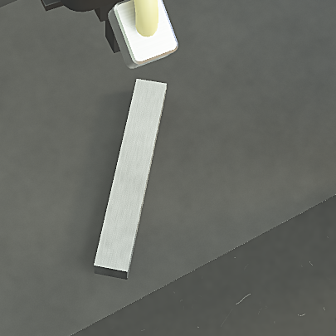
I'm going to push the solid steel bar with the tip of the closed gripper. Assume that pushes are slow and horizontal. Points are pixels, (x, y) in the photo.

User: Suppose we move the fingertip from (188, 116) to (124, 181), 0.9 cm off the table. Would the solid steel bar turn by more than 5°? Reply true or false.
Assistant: true
